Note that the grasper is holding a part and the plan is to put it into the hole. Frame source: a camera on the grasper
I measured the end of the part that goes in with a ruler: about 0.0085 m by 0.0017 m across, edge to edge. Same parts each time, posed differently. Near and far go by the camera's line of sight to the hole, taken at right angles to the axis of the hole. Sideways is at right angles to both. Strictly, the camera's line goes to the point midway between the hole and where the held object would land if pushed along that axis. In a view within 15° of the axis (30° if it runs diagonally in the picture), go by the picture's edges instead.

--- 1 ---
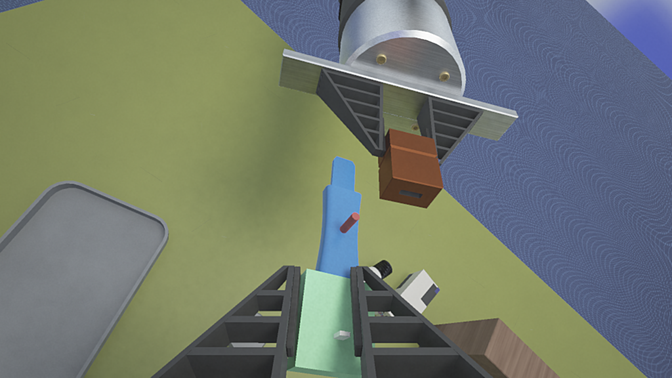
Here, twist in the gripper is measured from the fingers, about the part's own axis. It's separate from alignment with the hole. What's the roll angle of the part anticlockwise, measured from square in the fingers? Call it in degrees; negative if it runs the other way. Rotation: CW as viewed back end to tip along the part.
-22
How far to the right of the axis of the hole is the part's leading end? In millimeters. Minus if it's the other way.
-25
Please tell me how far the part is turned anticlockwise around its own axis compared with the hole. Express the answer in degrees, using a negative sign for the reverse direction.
-9
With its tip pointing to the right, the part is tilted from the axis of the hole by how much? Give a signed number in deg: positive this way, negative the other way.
+1

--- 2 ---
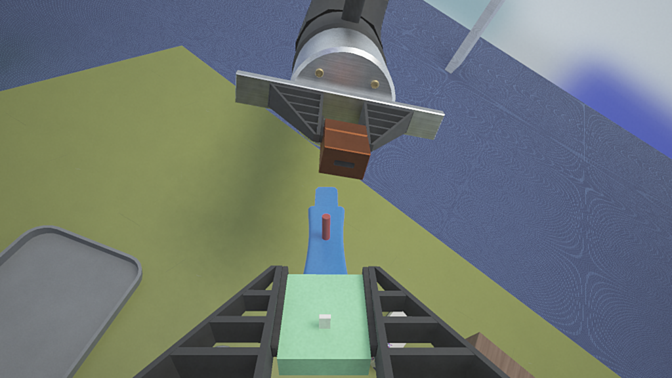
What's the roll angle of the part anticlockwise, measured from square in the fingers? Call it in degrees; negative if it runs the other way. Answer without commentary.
0
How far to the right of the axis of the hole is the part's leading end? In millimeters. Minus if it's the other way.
-8
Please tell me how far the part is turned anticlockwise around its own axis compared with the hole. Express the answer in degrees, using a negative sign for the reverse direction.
+10
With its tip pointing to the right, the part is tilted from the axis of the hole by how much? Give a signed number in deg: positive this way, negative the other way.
0

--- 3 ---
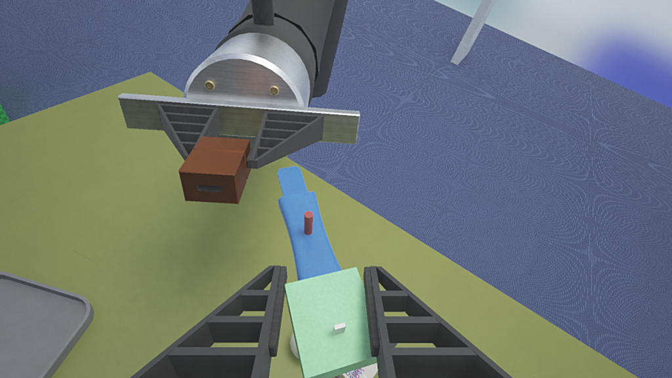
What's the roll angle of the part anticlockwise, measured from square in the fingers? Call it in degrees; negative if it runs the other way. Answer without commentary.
-3
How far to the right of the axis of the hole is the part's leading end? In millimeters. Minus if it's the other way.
+25
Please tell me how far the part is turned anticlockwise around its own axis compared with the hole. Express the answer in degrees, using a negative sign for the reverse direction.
+2
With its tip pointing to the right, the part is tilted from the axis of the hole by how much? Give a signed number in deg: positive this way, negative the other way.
-20

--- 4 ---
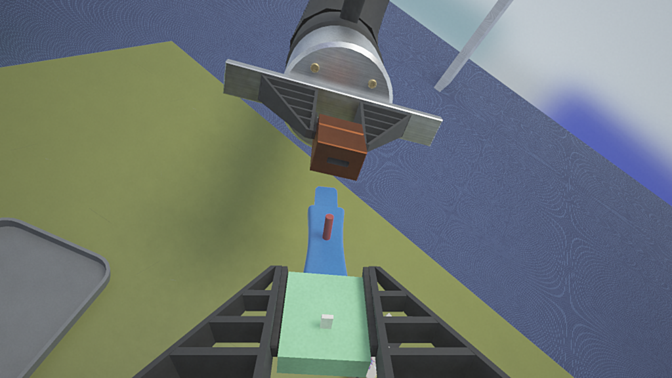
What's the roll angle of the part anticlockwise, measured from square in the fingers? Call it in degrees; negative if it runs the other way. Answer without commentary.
-6
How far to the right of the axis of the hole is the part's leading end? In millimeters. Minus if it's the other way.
-5
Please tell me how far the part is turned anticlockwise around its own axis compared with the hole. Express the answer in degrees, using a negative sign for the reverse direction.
+8
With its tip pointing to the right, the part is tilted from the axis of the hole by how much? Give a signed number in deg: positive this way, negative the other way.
0
